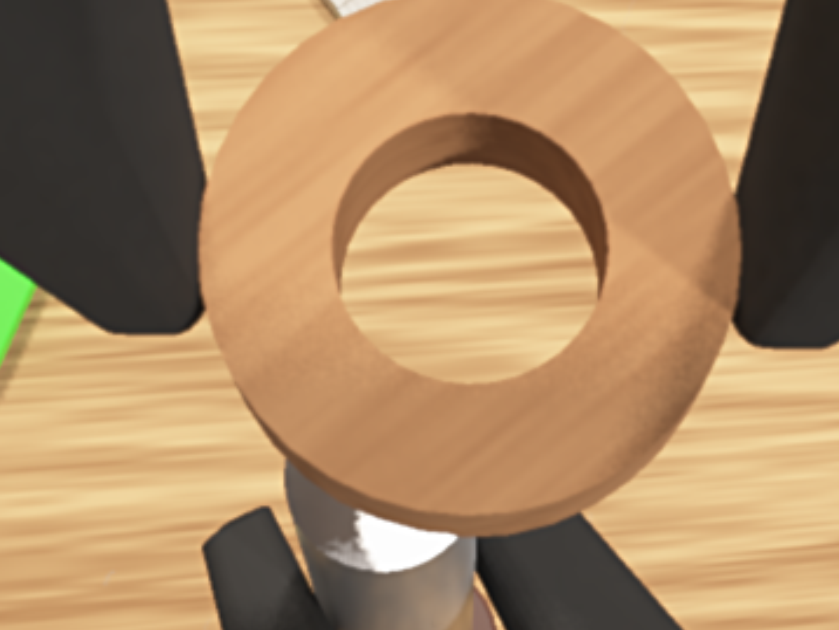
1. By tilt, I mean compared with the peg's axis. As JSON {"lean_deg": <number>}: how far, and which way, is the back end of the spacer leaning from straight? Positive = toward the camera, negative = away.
{"lean_deg": 7}
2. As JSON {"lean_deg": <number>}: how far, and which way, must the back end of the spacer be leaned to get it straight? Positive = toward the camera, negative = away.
{"lean_deg": -7}
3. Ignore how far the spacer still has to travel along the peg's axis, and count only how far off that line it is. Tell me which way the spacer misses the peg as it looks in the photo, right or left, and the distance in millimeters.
Right, 6.8 millimeters
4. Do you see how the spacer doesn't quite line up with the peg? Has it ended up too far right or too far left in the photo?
It's ended up too far right.
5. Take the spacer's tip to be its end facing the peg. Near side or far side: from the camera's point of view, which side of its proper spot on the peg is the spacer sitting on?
Far side
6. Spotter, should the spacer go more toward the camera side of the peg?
Yes
